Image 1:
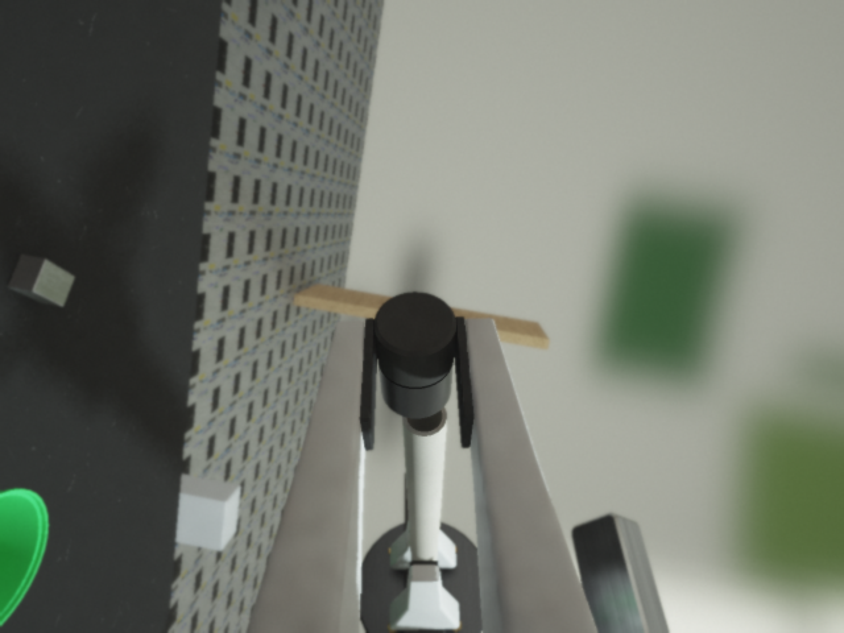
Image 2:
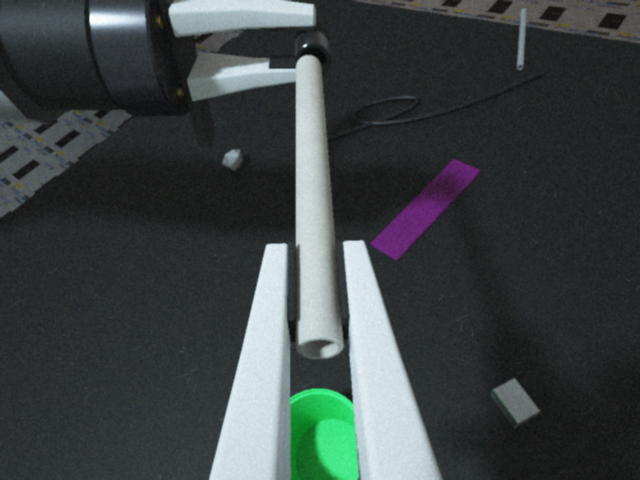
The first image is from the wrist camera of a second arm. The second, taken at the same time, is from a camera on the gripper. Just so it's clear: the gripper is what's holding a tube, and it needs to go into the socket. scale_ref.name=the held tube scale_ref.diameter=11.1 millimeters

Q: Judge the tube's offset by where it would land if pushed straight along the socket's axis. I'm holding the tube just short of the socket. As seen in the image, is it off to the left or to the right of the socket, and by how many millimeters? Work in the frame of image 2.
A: To the left, 2 mm

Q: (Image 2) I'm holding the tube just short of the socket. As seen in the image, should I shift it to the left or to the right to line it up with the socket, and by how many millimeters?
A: To the right, 2 mm

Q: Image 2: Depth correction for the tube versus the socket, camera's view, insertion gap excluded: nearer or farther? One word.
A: farther

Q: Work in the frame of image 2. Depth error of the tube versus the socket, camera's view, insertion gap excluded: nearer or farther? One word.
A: nearer

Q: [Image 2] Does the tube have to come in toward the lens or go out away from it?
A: out
